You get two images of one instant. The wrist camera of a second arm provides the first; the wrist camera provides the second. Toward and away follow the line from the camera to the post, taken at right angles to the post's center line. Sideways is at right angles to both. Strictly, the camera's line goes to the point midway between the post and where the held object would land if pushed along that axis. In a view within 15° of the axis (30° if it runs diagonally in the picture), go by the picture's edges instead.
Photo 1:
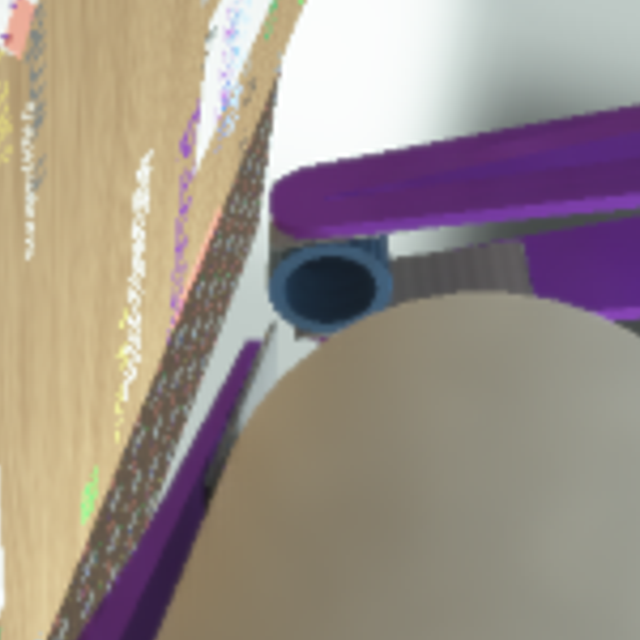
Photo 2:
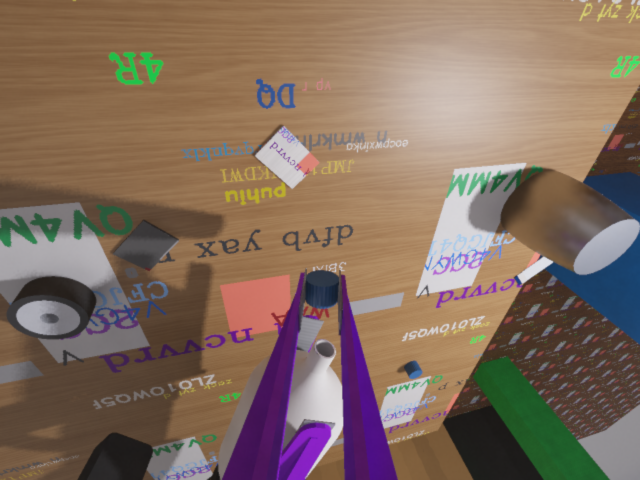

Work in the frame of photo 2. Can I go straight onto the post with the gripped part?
No. Swing the gripped part's rear end 20° right, pivoting on its leading end. Shift the gripped part 13.7 mm right and 21.3 mm closer to the camera. Then slide it straight on.

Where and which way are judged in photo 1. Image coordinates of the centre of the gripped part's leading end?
x=330, y=290

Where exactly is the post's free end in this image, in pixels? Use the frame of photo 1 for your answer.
x=500, y=350

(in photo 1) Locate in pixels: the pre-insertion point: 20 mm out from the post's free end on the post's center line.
x=505, y=287

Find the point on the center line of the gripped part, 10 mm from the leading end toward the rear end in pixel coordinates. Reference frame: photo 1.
x=328, y=244

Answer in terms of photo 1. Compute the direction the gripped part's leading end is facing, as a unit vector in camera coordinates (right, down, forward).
[0.11, 0.64, -0.76]

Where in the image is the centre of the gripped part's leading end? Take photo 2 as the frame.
x=321, y=299

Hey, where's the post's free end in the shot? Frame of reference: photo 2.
x=325, y=348

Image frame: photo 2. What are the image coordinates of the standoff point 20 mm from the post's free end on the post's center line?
x=340, y=321

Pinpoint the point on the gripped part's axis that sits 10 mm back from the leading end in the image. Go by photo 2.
x=322, y=283

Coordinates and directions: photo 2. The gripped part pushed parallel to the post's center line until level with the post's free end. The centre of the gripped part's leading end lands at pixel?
x=315, y=310

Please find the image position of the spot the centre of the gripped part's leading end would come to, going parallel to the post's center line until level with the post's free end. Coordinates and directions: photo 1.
x=320, y=317

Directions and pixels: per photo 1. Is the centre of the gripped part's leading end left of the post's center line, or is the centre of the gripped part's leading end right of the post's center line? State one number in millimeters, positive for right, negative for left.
-25.3

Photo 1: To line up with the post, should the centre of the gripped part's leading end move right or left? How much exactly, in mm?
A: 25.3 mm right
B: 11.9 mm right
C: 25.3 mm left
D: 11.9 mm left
A
